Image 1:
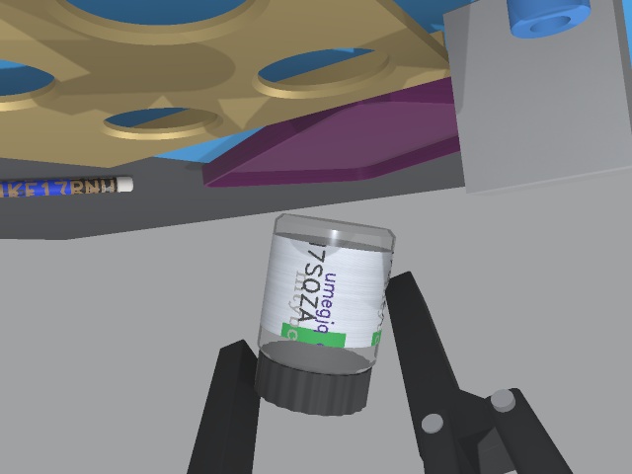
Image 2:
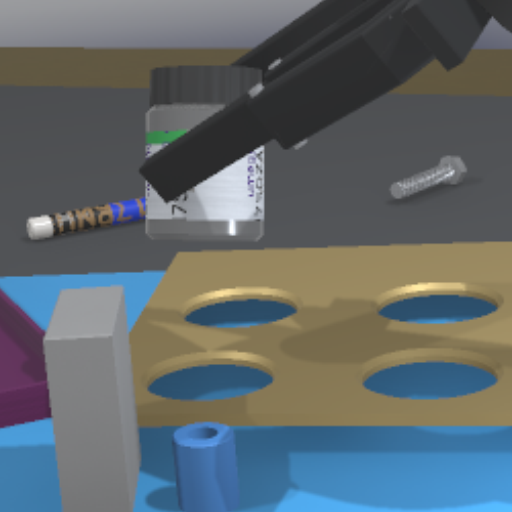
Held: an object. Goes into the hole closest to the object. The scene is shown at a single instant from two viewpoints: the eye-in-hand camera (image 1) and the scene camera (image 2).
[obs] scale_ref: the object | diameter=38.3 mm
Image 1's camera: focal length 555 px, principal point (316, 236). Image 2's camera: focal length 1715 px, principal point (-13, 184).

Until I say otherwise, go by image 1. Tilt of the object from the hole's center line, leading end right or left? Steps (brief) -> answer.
Leading end at (336, 221)
50 mm back along its center line: (312, 376)
If it were straight, that would be at (355, 380)
The difference has a component of 42.7 px left
At about 3.17 px/mm, that's 42.7 / 3.17 = 13.5 mm
Its rear end leans asin(13.5 / 50) = 16° that way, so its leading end points right
Answer: right

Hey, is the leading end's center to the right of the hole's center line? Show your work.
Leading end at (336, 221), hole at (324, 76)
Gap along the axis ≈ 46.6 mm
Pushed straight in, it lands at (318, 75)
Its miss has a component of 5.5 px left
Scale that way ≈ 3.15 px/mm
Offset = 5.5 / 3.15 = 1.7 mm
Answer: no

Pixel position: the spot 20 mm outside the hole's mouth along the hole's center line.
(331, 138)

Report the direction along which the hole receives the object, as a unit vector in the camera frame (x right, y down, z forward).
[-0.12, -0.99, 0.03]

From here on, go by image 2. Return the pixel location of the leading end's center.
(203, 239)

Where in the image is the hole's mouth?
(209, 374)

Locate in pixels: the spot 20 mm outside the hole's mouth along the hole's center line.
(204, 318)

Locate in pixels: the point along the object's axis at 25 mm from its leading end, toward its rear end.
(204, 163)

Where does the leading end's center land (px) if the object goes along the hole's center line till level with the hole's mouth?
(216, 373)
